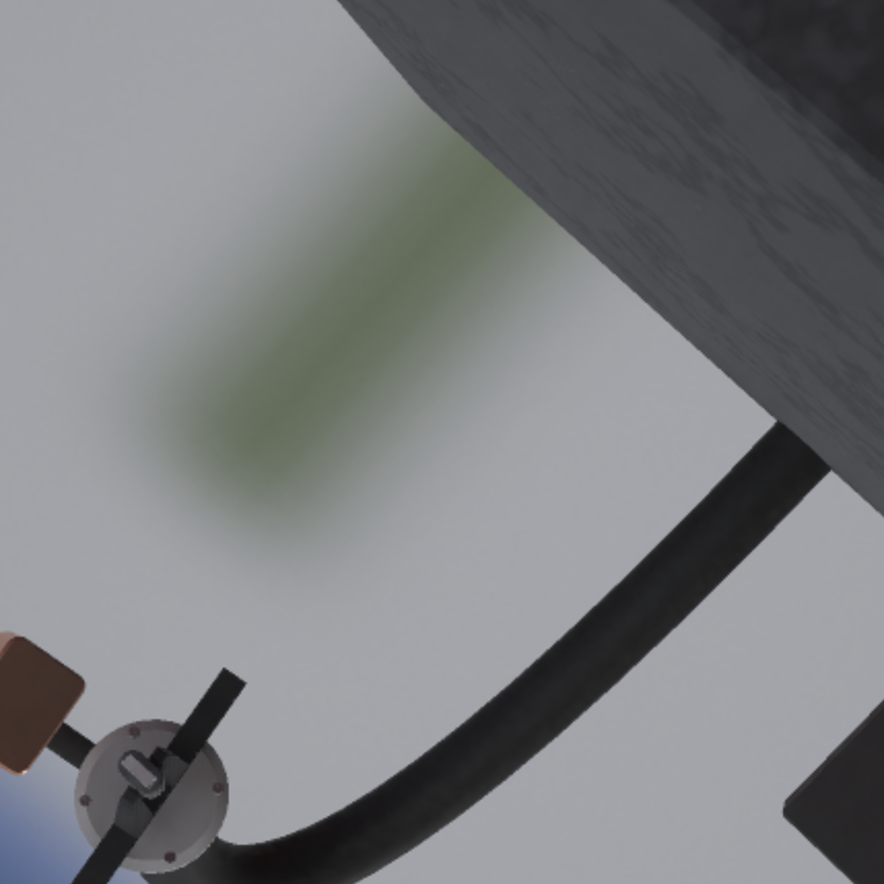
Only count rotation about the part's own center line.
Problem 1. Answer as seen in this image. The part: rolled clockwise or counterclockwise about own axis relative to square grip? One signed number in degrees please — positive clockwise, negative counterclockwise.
9
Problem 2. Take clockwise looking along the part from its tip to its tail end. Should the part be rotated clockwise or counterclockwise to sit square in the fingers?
Counterclockwise
